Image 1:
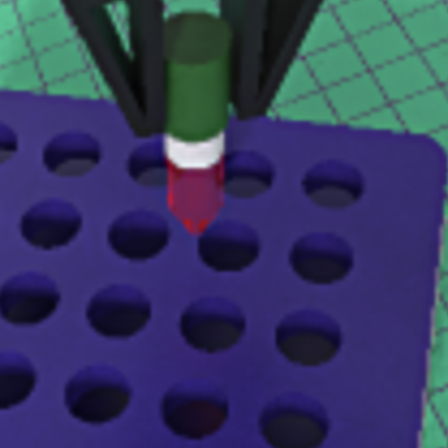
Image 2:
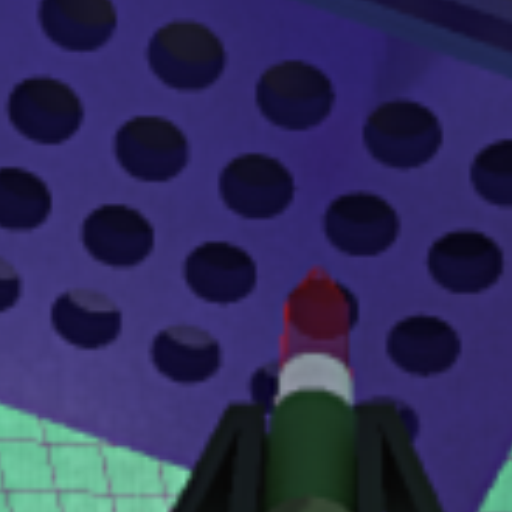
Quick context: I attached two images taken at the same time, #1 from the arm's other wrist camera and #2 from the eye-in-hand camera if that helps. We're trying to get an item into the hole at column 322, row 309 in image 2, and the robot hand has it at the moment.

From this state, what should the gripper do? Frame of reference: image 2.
Shift the item 0.9 mm right and 13.1 mm away from the camera. Then guide it straight in.
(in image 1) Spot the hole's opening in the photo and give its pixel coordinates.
(212, 323)
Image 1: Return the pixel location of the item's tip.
(196, 229)
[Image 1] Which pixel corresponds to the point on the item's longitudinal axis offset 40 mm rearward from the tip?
(192, 43)
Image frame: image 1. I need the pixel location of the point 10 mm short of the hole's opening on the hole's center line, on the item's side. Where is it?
(210, 290)
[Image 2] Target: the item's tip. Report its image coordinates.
(318, 272)
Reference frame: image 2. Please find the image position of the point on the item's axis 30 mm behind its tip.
(313, 449)
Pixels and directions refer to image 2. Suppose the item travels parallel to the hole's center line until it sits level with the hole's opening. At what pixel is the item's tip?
(321, 233)
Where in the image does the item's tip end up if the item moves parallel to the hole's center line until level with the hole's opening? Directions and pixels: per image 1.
(198, 259)
